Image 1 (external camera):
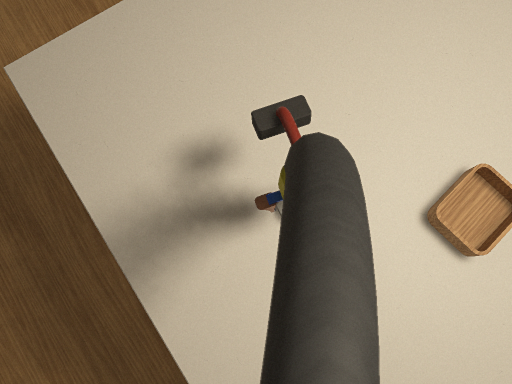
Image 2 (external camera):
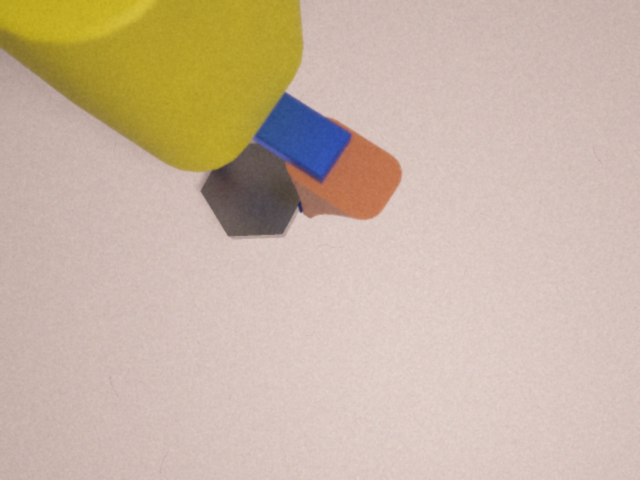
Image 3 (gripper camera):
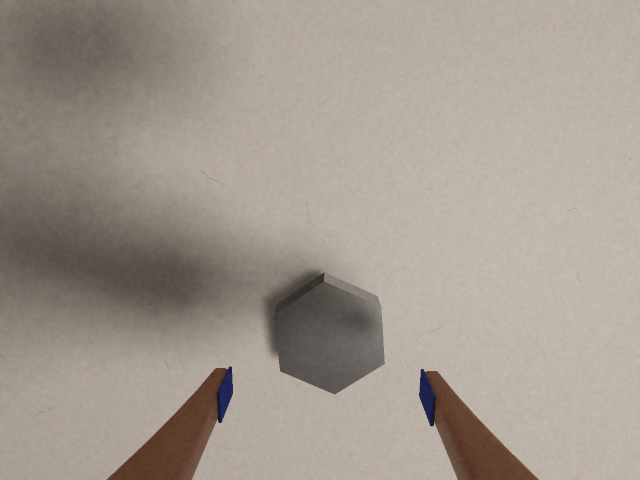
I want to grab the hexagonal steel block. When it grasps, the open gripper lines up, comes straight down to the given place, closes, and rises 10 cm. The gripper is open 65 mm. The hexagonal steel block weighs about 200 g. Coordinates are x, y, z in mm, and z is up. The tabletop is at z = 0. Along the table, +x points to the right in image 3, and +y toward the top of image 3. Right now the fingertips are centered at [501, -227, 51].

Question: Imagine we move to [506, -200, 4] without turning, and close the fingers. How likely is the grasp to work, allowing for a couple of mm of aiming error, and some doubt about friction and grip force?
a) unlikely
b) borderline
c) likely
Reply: a
